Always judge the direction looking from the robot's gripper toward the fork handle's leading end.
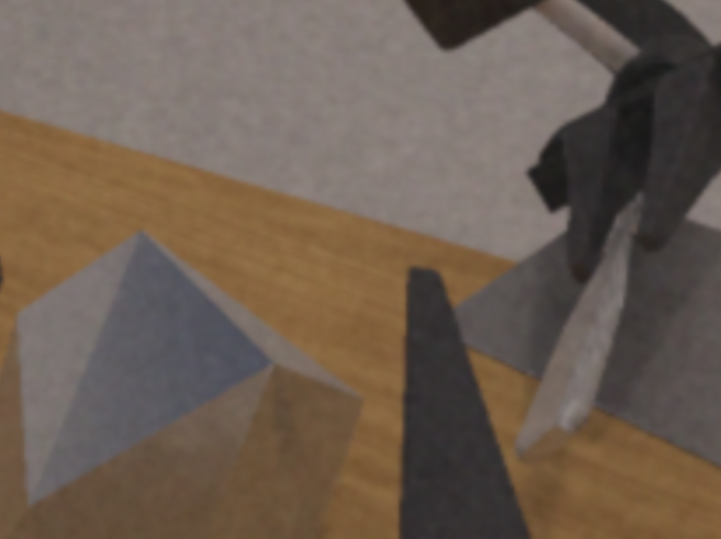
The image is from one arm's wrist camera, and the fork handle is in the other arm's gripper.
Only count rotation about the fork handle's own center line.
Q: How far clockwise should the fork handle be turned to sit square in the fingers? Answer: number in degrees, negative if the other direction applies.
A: -16.8
